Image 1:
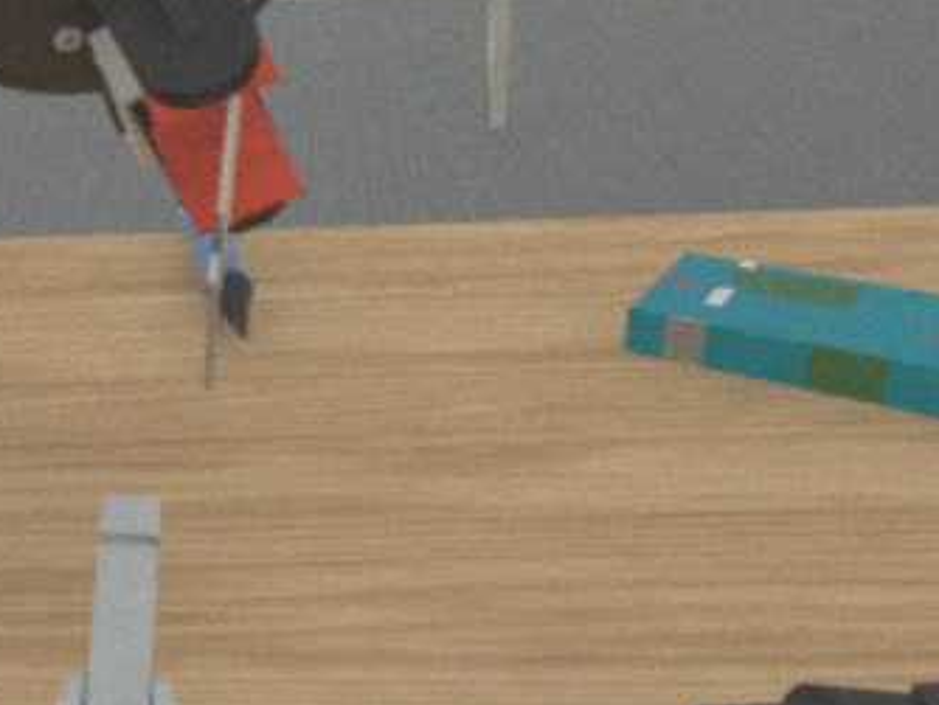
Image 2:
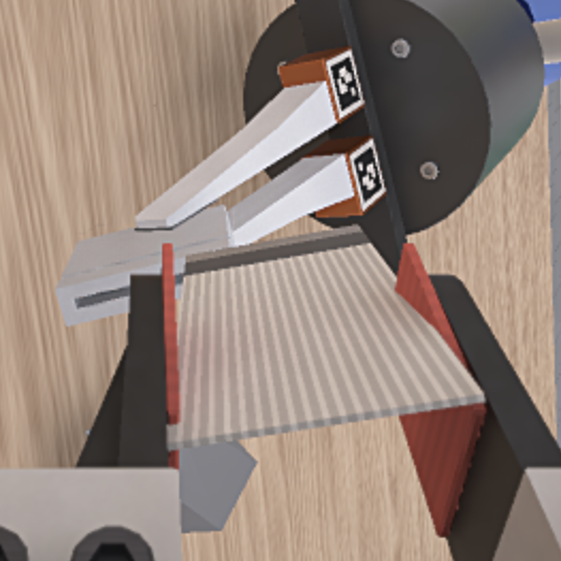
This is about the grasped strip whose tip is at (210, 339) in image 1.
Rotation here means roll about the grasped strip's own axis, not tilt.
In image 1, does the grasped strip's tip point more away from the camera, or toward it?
toward

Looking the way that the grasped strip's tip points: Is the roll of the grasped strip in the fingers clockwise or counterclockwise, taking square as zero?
counterclockwise

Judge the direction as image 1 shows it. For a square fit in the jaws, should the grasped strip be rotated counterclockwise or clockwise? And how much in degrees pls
12 degrees counterclockwise

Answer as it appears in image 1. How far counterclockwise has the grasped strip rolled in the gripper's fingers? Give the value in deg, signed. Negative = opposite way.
-12

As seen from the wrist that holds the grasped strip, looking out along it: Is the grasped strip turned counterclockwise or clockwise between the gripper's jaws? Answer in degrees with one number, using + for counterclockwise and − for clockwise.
12
